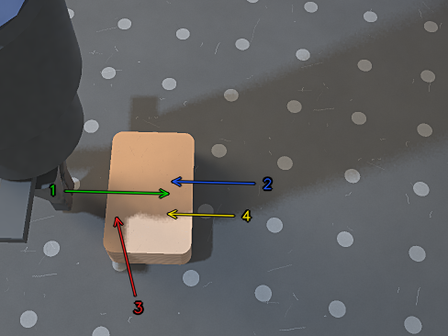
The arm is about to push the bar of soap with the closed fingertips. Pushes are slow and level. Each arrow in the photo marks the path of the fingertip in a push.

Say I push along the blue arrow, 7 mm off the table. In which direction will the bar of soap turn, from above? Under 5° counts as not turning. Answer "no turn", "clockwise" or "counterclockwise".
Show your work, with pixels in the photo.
The push goes from (254, 183) to (172, 181).
In the photo, it goes mostly left.
The center of mass is at (151, 197).
The push's line passes above the center of mass.
Pushing left, above the center of mass, turns it counterclockwise.
Answer: counterclockwise
